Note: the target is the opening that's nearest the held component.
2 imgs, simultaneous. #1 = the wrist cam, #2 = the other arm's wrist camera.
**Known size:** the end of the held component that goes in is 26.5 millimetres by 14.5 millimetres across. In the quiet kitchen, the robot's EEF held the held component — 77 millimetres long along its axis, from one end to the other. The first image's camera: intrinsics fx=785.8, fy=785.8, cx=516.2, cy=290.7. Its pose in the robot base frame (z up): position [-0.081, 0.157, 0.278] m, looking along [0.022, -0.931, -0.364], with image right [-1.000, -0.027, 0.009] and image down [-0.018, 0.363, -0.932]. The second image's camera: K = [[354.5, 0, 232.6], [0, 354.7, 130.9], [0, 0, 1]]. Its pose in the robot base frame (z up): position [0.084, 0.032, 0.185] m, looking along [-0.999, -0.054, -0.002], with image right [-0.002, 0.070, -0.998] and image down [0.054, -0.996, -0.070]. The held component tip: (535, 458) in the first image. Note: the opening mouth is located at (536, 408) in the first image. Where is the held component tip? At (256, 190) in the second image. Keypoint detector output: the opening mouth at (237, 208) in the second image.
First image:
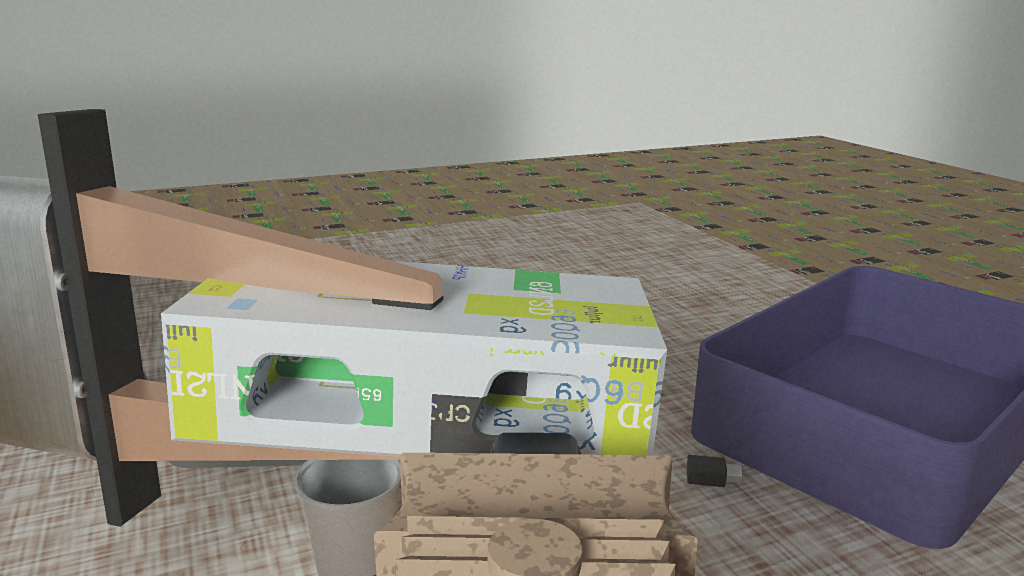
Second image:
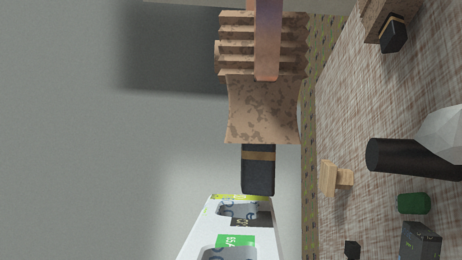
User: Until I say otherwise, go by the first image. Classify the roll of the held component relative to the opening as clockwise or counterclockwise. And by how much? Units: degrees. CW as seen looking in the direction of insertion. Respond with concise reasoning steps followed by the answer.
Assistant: Across its tip, its midline runs from (483, 457) to (587, 458)
Matched to the opening, that would run from (483, 454) to (587, 461)
So it's rolled about 4° counterclockwise
Answer: 4 degrees counterclockwise
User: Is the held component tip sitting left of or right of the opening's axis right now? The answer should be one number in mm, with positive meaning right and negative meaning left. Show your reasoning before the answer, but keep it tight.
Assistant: Tip at (535, 458), opening at (536, 408)
Gap along the axis ≈ 9.1 mm
Pushed straight in, it lands at (535, 439)
Its miss has a component of 1.1 px left
Scale that way ≈ 4.01 px/mm
Offset = 1.1 / 4.01 = 0.3 mm
Answer: -0.3
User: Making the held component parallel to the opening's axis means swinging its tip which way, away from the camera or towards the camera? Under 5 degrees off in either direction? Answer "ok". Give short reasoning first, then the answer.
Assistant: Tip at (535, 458)
30 mm back along its center line: (534, 534)
If it were straight, that would be at (534, 534)
The difference has a component of 0.0 px away from the camera
At about 4.18 px/mm, that's 0.0 / 4.18 = 0.0 mm
Its rear end leans asin(0.0 / 30) = 0° that way
Answer: ok
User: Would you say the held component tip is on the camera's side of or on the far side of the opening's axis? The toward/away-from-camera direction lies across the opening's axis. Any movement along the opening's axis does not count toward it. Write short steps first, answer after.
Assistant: The first image: tip at (535, 458), opening at (536, 408)
The second image: tip at (256, 190), opening at (237, 208)
Let g be the gap along the axis, d the offset away from the first image's camera, and s the offset to the right in the first image
s ≈ -0.3 mm
In the first image it looks 11.9 mm out along the axis: 0.45 g + 0.89 d = 11.9
In the second image it looks 8.7 mm out along the axis: 0.96 g + 0.01 d + 0.27 s = 8.7
Solving: g = 9.1 mm, d = 8.8 mm
Answer: Far side
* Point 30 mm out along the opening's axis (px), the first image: (536, 472)
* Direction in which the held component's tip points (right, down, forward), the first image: [0.03, -0.31, 0.95]
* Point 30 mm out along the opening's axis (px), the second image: (238, 145)
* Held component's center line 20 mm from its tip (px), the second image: (257, 147)
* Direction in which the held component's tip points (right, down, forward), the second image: [-0.02, 1.00, 0.05]
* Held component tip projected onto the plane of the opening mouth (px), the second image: (255, 209)
